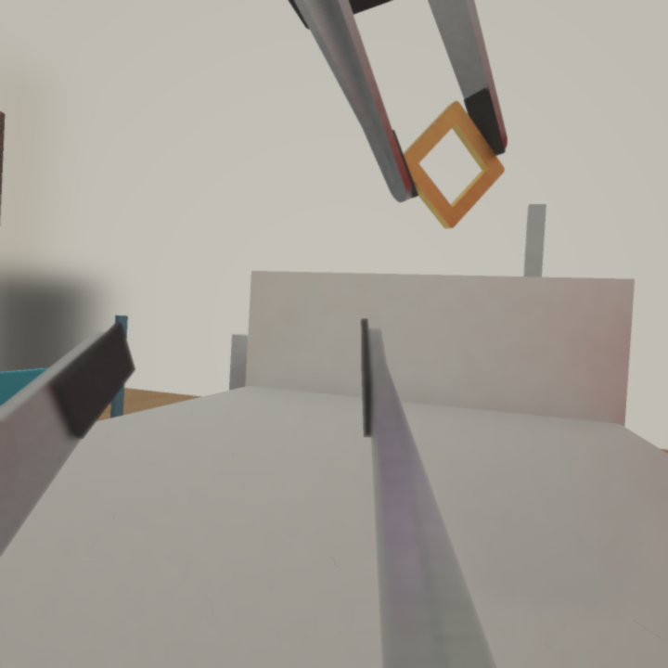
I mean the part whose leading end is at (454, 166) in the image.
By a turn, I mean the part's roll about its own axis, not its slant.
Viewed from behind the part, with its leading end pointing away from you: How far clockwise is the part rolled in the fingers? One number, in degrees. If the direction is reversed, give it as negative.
19

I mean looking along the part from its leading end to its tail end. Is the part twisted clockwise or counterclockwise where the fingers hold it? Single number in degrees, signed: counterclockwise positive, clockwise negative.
19
